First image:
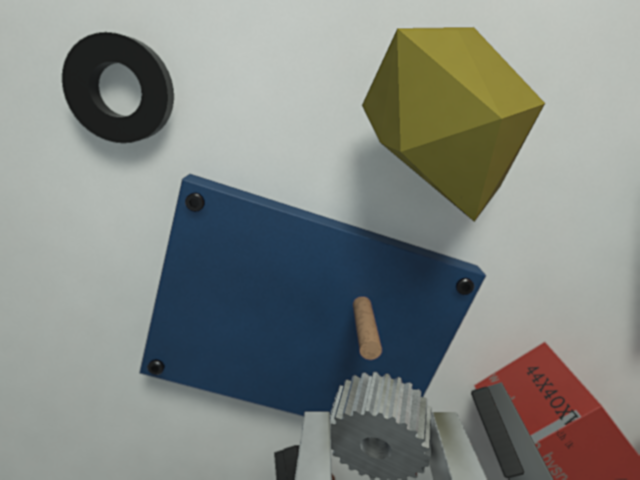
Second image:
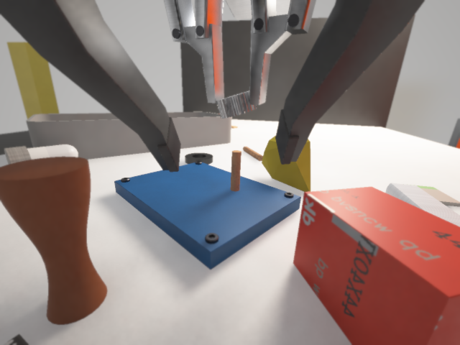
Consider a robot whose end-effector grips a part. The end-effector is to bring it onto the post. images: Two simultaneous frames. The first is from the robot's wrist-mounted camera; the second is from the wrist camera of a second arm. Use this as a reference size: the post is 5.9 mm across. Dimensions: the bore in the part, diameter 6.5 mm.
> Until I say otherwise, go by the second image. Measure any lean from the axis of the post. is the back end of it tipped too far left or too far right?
left

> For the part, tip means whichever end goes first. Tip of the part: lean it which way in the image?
Left

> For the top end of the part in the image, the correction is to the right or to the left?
right
